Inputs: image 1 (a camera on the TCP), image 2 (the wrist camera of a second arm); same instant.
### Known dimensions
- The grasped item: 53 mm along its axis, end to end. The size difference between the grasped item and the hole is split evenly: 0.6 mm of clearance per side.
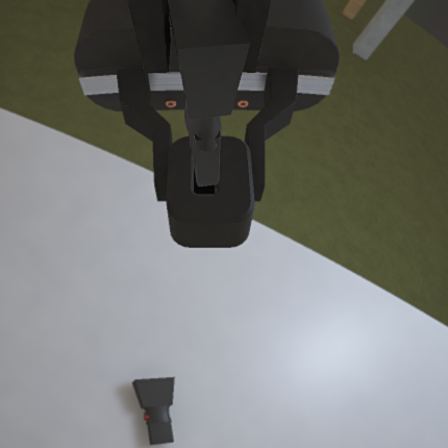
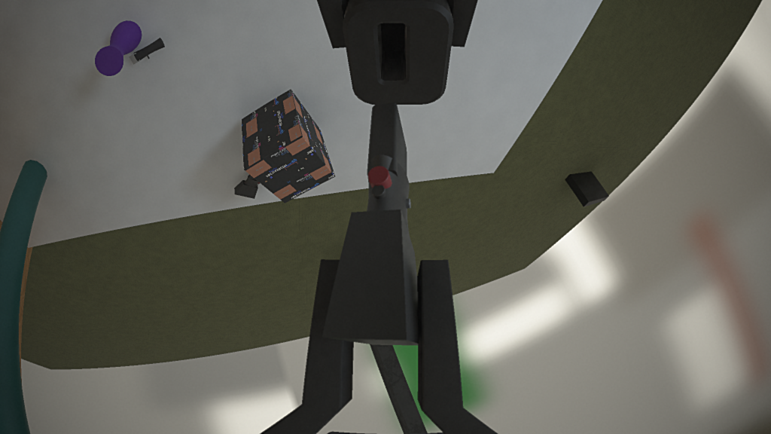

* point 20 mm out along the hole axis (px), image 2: (392, 104)
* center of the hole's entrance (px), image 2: (392, 55)
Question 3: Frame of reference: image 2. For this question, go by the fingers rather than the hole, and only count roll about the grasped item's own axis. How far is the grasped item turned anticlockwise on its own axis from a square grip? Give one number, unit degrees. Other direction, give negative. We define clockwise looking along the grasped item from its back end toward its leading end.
+8
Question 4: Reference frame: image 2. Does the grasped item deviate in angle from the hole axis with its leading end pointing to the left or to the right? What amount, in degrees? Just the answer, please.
right, 1°
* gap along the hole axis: 17.4 mm
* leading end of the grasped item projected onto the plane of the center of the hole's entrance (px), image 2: (391, 84)
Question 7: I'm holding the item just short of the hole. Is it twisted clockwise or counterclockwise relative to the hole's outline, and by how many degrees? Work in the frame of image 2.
Counterclockwise, 8 degrees.
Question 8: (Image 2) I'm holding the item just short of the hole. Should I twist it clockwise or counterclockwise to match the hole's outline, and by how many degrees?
Clockwise, 8 degrees.
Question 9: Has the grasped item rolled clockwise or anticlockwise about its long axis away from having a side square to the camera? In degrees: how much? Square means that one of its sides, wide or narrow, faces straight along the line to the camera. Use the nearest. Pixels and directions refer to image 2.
anticlockwise, 11°
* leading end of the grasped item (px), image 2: (390, 127)
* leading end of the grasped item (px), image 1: (203, 161)
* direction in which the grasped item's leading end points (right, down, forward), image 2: [0.02, -0.90, 0.43]
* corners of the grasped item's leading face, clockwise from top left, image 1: (189, 139), (208, 137), (218, 184), (197, 186)
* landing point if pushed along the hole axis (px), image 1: (203, 194)
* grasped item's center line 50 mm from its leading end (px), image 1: (200, 11)
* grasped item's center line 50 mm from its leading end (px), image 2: (385, 329)
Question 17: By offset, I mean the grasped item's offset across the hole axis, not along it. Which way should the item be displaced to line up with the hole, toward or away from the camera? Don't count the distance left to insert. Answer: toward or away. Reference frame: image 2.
toward
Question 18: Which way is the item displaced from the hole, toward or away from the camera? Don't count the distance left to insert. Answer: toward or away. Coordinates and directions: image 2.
away
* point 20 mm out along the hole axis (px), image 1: (205, 128)
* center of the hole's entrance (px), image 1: (204, 168)
